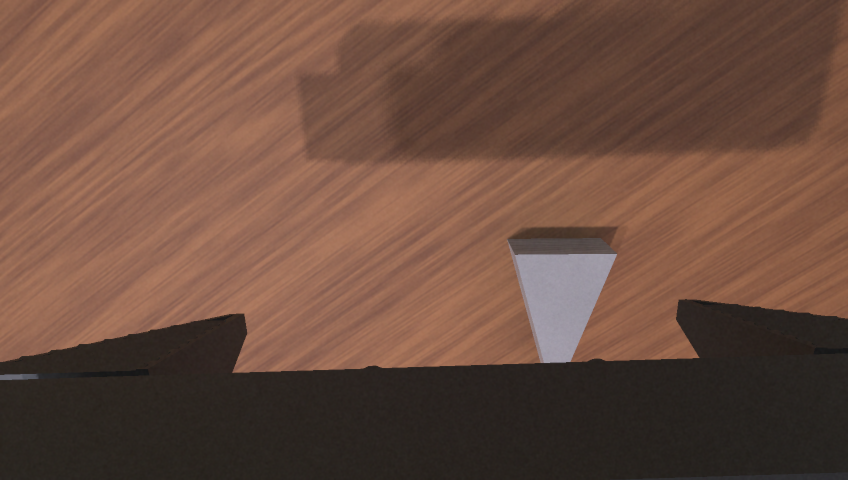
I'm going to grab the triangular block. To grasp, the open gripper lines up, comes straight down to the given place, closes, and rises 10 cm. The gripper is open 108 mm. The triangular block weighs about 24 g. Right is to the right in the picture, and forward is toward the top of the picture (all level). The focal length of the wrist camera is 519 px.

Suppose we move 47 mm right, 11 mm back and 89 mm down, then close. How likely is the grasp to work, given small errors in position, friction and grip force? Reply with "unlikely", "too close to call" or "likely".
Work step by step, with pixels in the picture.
Open fingertips: (429, 246) and (686, 238)
Their height above the table: 6 mm
Way in: clear.
The fingers overlap it by 14 mm from their tips.
Width at the pads: 40 mm
Once gripped, the pads press on it head-on.
Weight: about 24 g
Center of mass: (555, 295), 22 mm horizontally from the middle of where it's gripped
The pads can hold that.
Answer: likely

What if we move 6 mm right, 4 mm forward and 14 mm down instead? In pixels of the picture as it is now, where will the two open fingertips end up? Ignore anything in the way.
(283, 285) and (678, 273)

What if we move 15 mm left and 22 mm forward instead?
(174, 239) and (630, 224)
